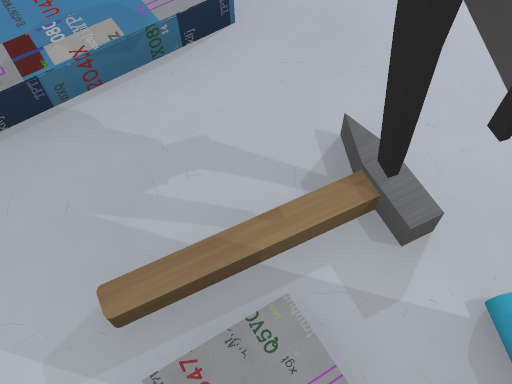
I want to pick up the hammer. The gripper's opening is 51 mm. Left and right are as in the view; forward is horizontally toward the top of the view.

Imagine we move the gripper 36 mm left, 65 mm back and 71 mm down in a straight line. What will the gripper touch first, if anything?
The notebook
